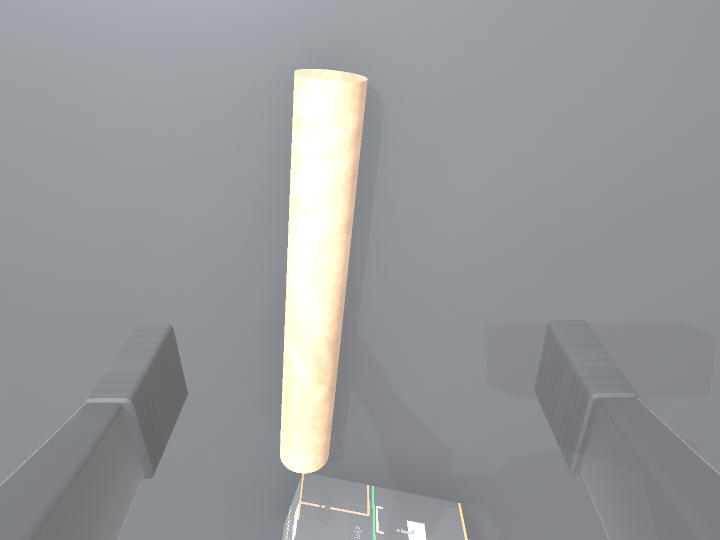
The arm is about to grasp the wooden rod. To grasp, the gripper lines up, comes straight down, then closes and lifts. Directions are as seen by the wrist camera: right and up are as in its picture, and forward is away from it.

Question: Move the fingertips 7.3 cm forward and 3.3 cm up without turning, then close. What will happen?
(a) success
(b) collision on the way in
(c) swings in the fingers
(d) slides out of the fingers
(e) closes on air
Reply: a
